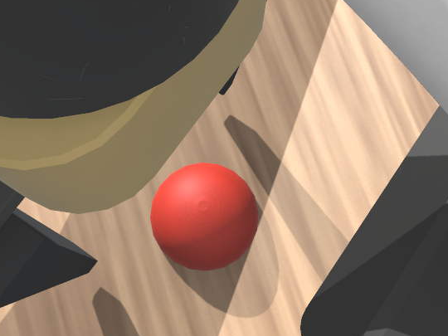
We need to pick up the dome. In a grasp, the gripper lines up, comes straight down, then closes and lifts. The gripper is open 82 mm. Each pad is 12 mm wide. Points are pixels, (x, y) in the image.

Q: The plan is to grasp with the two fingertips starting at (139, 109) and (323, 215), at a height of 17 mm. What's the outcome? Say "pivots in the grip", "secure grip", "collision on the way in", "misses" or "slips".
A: misses
